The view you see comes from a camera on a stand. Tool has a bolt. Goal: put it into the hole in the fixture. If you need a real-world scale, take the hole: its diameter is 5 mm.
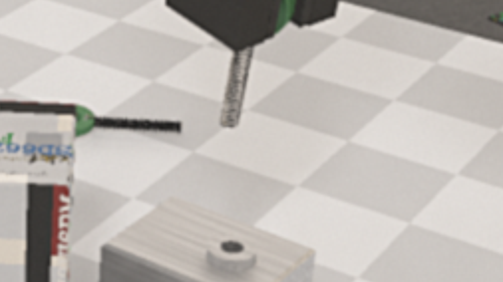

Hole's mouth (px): (232,247)
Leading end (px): (229,122)
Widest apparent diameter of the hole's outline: 24 px
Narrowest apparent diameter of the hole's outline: 13 px
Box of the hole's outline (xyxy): [219, 240, 244, 253]
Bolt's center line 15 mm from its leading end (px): (240,64)
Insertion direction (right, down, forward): [-0.01, 0.85, 0.53]
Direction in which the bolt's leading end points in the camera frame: [-0.03, 0.67, 0.74]
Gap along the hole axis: 28 mm
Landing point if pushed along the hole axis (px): (216,245)
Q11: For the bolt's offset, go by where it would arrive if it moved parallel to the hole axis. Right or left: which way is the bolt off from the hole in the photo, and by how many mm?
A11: Left, 3 mm
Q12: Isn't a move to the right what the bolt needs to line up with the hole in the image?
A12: Yes
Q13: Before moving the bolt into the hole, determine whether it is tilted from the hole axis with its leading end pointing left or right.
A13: Left
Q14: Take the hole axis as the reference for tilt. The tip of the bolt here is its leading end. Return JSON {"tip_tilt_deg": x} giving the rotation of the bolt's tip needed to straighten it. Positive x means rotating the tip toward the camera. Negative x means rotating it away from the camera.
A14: {"tip_tilt_deg": 15}
